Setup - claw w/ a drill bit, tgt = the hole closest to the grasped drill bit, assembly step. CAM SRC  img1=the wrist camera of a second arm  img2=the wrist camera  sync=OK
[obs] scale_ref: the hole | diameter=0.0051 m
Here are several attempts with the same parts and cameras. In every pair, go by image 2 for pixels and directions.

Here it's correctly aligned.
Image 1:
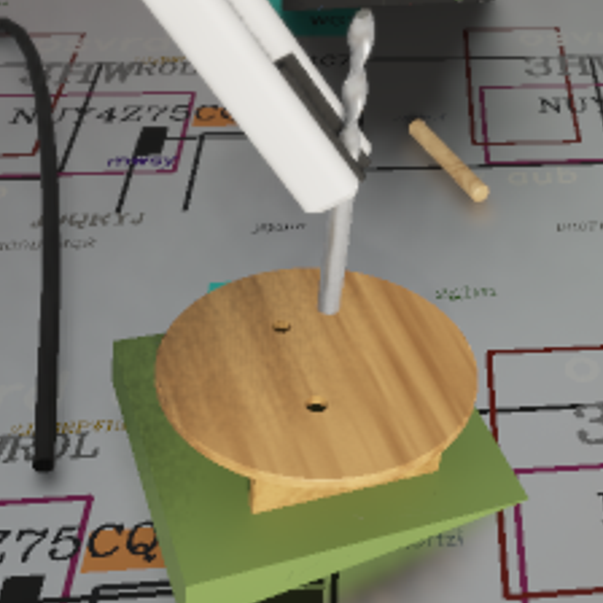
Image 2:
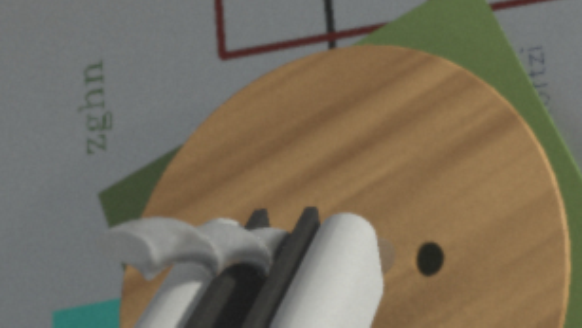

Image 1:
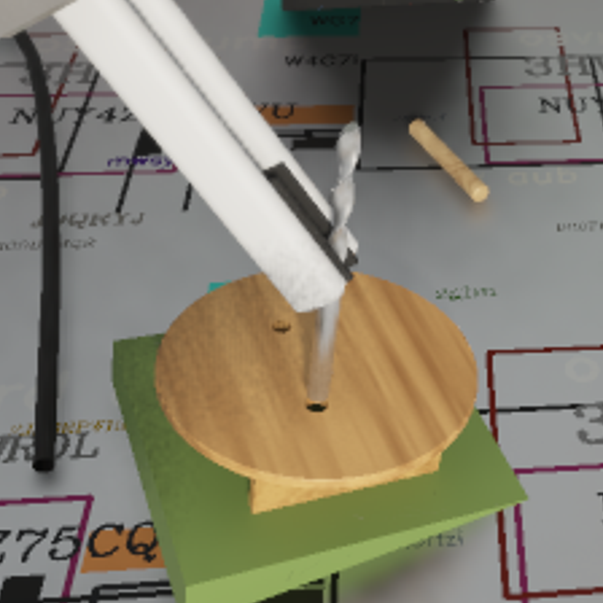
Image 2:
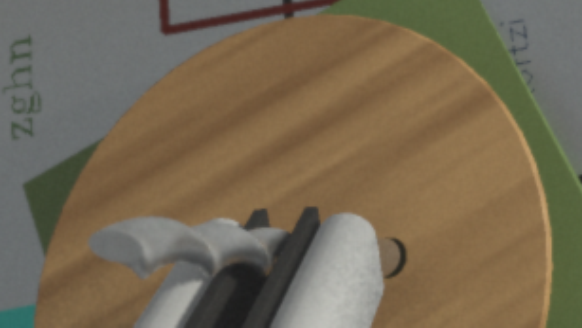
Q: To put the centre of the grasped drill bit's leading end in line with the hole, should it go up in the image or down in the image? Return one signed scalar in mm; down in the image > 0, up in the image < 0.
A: 0.0
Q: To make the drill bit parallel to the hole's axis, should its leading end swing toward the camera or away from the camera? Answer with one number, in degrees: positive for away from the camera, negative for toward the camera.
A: 1
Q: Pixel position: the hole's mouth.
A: [388, 257]
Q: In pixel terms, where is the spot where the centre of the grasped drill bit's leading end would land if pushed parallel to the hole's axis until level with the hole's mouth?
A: [388, 257]

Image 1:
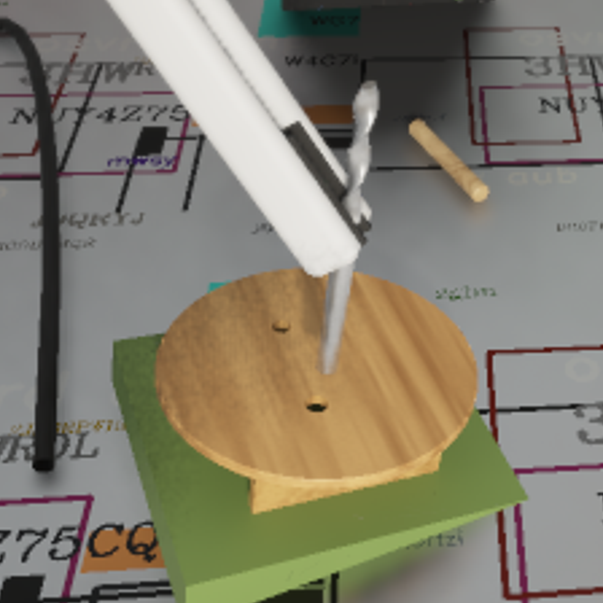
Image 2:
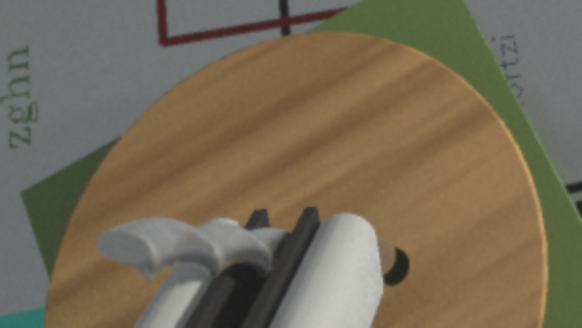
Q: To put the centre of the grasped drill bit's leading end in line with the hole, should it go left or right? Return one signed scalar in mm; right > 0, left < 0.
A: -0.7
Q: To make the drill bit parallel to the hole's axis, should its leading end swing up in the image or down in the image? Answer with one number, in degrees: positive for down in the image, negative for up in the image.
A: -1
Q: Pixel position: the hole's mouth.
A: [391, 266]
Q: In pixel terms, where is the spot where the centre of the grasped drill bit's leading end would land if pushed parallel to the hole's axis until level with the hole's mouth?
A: [397, 257]

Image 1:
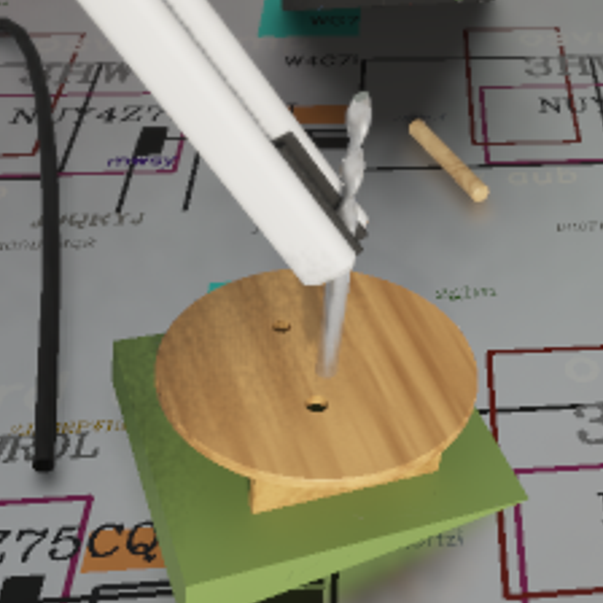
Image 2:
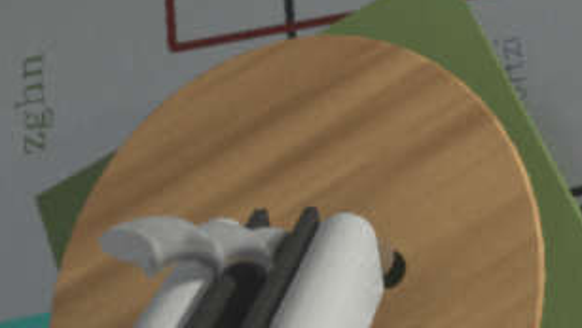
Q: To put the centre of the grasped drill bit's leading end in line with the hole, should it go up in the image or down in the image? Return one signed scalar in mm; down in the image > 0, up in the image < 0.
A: 1.4
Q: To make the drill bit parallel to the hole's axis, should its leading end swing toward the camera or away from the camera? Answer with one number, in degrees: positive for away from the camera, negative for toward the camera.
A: 0
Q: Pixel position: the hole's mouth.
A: [388, 269]
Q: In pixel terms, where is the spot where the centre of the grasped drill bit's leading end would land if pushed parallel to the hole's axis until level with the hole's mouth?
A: [399, 258]

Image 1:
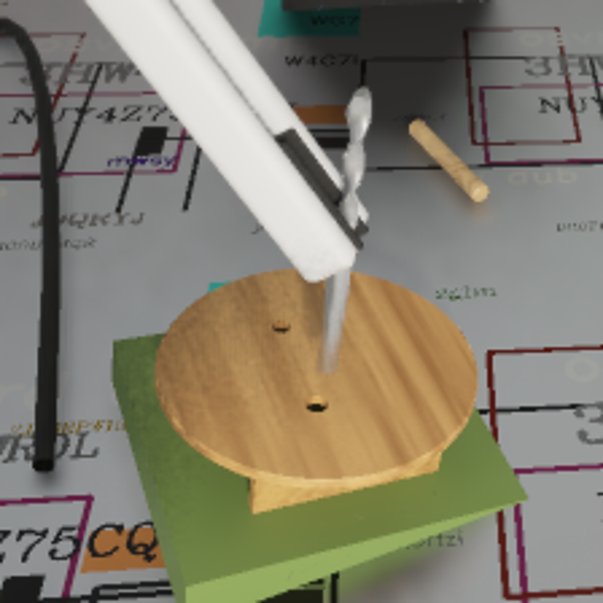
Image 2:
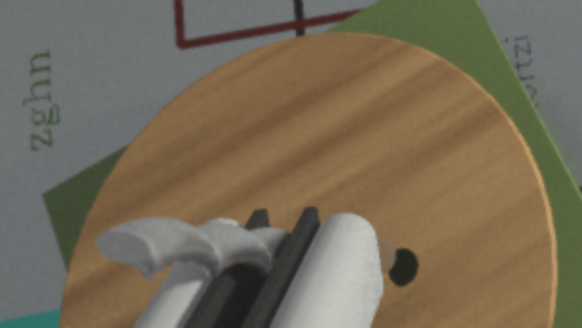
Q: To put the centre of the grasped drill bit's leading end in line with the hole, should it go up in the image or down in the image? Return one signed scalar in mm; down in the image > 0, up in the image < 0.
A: 1.2
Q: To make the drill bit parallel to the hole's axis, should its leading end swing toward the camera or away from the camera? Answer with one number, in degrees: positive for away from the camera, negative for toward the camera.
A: 0
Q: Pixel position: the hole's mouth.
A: [400, 267]
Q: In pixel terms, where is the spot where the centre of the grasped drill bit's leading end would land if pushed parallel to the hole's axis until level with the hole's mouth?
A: [399, 257]

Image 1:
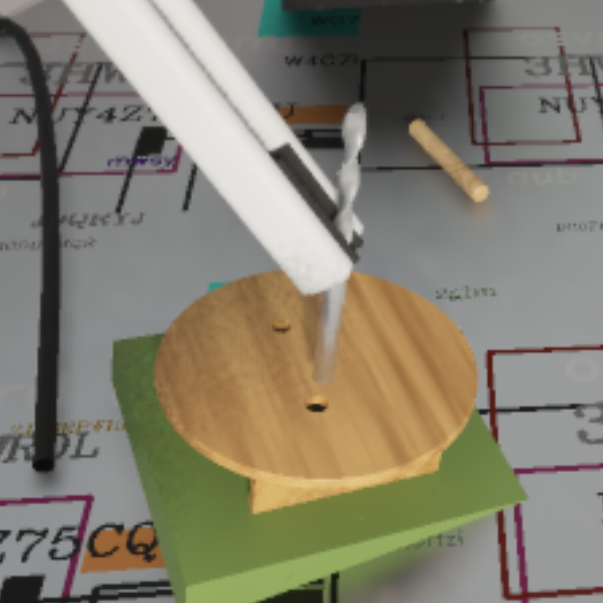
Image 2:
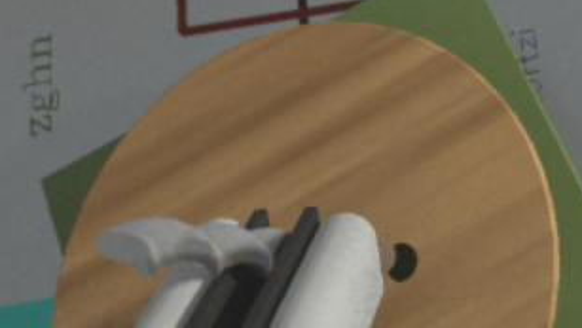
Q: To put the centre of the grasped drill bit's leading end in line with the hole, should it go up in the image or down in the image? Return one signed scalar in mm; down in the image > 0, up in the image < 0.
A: 0.6
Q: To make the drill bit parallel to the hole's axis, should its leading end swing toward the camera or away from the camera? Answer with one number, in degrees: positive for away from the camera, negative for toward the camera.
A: 0
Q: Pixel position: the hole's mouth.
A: [399, 262]
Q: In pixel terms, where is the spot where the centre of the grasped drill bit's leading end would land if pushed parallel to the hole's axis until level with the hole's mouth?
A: [392, 257]
